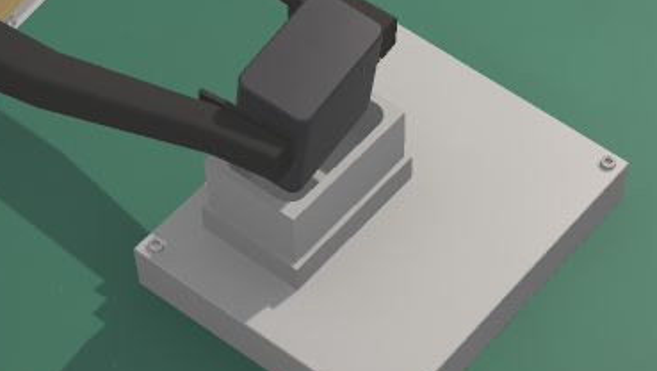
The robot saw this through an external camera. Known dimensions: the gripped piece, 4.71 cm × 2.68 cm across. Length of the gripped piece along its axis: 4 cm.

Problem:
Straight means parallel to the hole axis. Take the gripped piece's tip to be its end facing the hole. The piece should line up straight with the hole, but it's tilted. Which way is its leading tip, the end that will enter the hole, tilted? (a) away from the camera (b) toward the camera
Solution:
a
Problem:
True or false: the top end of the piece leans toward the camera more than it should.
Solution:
True
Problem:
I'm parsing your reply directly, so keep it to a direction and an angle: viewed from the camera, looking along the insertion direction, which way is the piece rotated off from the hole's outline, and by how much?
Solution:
counterclockwise 6°
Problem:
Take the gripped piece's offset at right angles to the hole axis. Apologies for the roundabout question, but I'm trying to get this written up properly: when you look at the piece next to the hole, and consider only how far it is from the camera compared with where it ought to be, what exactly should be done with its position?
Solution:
Move it closer to the camera
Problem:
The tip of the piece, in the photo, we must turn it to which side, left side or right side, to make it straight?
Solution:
right
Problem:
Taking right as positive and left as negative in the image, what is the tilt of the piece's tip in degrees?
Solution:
-6°
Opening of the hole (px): (305, 136)
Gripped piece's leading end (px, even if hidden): (301, 128)
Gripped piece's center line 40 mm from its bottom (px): (311, 54)
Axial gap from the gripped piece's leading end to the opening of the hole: 2.4 mm
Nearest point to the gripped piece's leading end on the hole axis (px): (305, 131)
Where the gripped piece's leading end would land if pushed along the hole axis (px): (301, 133)
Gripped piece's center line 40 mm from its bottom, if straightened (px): (296, 43)
